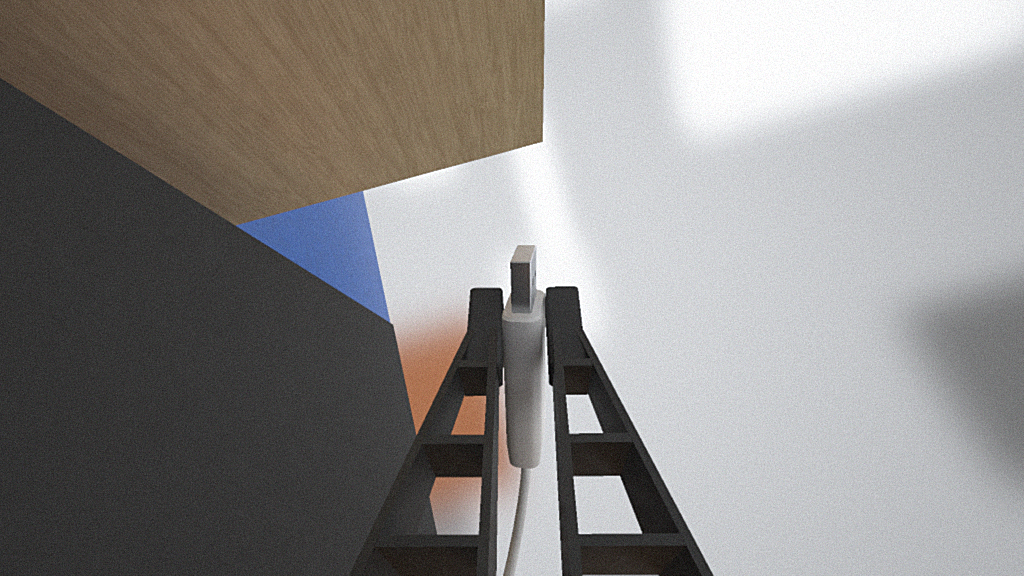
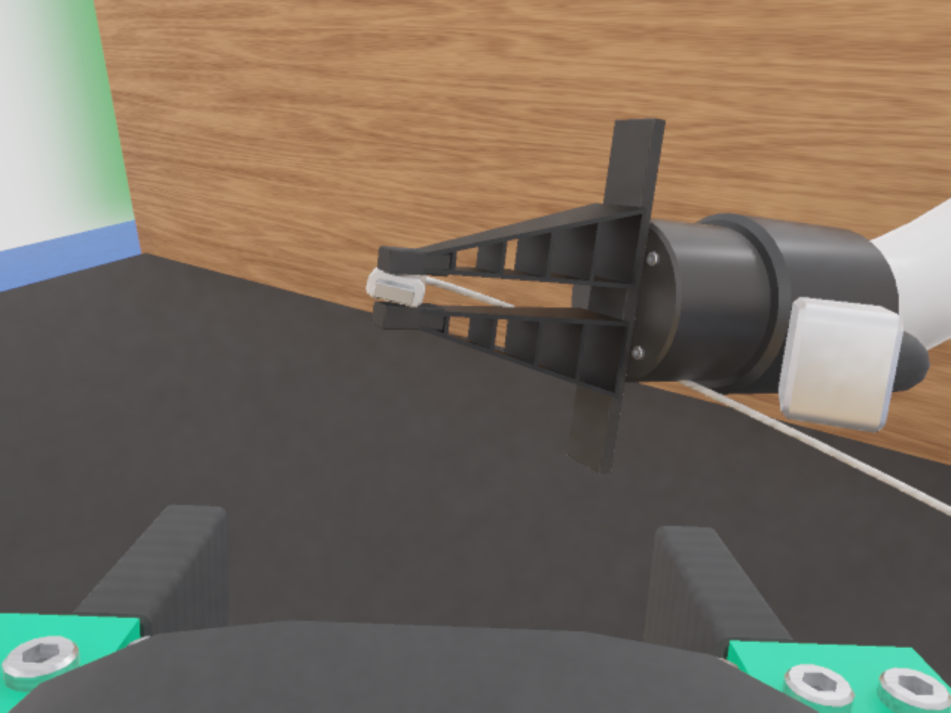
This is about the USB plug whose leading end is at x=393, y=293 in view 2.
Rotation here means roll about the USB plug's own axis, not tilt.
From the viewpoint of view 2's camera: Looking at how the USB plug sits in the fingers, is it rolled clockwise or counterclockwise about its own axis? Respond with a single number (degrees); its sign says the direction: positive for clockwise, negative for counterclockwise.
7
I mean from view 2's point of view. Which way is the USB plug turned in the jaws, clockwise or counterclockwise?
clockwise
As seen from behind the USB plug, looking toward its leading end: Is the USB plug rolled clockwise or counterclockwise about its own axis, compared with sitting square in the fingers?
counterclockwise
